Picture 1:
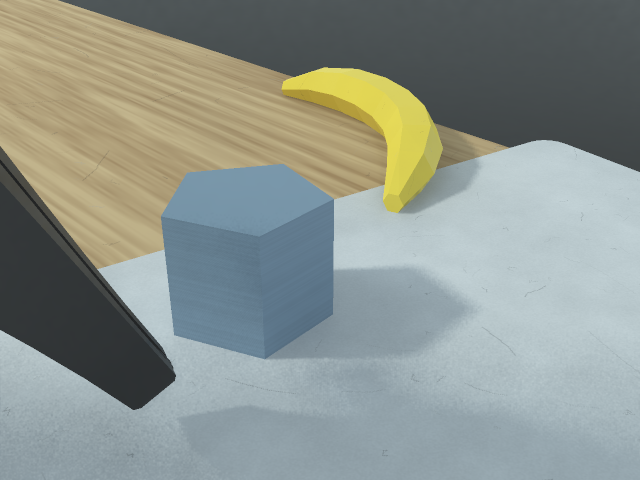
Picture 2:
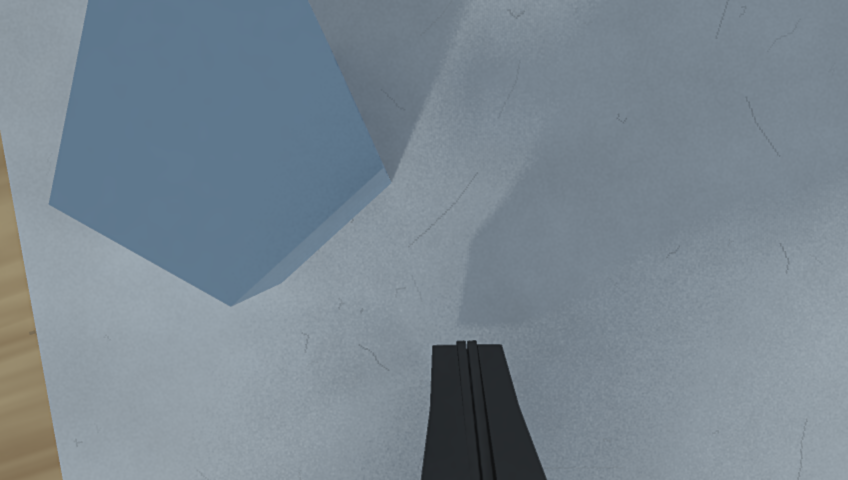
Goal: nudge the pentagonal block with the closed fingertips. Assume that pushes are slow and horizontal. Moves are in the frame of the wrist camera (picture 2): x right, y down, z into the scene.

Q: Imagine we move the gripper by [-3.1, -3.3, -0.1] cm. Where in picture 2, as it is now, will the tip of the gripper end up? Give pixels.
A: [306, 198]

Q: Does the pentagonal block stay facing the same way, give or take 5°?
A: Yes.

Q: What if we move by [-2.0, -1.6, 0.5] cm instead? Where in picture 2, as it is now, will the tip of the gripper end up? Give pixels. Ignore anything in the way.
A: [364, 280]

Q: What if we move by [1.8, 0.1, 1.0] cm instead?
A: [548, 359]

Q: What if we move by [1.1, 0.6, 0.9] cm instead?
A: [514, 384]
